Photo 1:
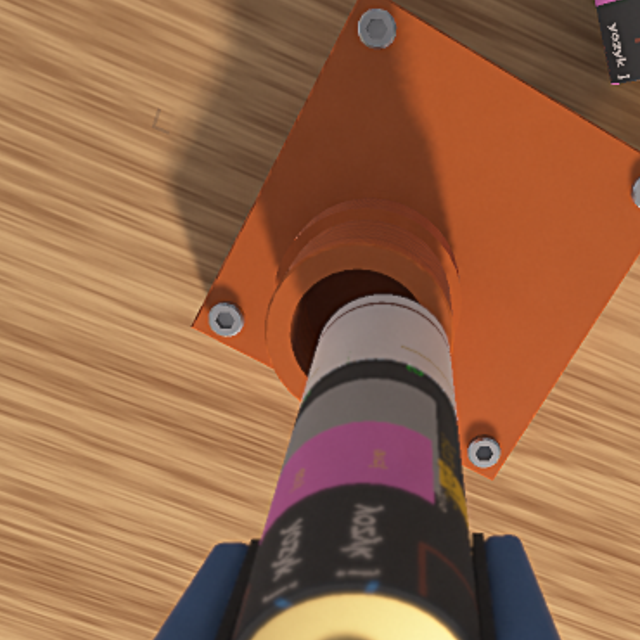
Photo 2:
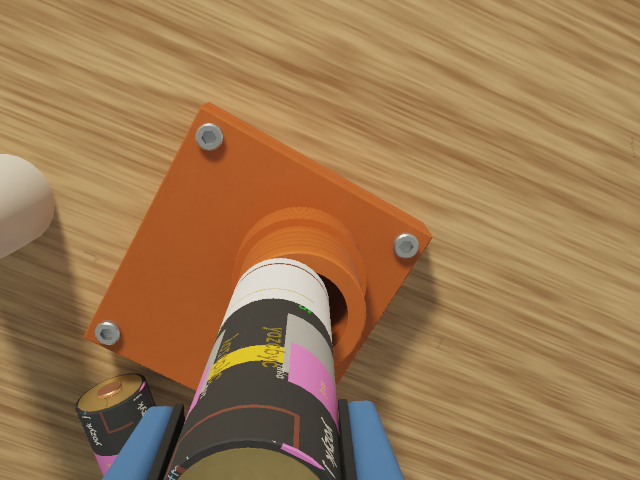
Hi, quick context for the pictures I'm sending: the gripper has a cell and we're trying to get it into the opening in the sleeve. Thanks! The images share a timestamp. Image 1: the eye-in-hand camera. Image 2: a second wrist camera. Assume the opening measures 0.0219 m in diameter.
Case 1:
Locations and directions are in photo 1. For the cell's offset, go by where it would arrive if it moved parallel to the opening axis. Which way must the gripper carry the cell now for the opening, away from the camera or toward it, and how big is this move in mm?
Toward the camera, 2.4 mm.
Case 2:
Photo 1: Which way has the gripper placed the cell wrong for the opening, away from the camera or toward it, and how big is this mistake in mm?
Away from the camera, 2.4 mm.
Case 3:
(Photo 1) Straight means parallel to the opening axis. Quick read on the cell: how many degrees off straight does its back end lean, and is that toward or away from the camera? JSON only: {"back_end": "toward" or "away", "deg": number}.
{"back_end": "away", "deg": 3}
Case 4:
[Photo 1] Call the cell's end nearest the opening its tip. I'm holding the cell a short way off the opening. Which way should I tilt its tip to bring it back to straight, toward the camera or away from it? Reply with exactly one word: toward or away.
away
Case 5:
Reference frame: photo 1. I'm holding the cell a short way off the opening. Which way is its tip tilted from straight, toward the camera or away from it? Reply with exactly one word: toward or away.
toward
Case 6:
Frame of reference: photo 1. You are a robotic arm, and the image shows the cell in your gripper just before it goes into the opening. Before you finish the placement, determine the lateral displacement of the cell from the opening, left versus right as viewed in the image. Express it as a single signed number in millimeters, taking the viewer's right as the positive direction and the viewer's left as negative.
+4.4 mm
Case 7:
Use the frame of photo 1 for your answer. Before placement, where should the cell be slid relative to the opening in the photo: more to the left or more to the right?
It should be slid more to the left.
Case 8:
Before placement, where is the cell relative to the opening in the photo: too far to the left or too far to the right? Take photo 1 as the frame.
It's too far to the right.
